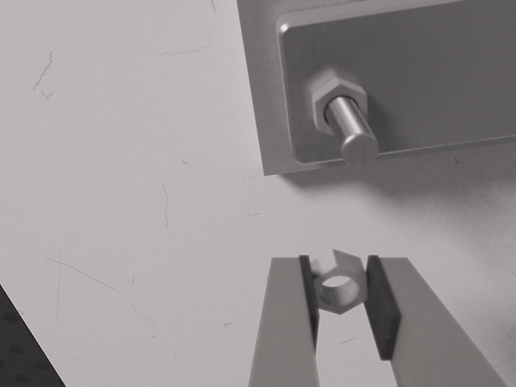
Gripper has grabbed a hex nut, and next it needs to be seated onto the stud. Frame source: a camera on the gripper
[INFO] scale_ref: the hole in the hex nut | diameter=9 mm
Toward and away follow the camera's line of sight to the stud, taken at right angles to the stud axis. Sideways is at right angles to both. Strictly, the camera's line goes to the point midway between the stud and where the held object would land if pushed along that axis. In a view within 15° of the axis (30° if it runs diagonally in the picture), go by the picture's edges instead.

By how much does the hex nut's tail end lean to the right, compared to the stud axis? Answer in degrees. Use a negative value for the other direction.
0
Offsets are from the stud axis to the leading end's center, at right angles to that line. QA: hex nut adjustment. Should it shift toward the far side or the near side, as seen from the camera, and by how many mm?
Near side, 28.7 mm
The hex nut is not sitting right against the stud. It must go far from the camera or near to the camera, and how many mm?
Near to the camera, by 28.7 mm.
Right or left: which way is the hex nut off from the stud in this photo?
It's off to the left.
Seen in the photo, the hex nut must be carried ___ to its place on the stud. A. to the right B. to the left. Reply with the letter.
A
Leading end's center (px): (334, 272)
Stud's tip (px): (360, 151)
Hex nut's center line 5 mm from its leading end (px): (337, 286)
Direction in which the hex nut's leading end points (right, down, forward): [-0.02, -0.50, 0.86]
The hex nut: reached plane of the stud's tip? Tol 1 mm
Yes
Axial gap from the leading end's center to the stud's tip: 0.2 mm
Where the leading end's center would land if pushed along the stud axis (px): (333, 271)
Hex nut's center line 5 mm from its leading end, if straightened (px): (337, 286)
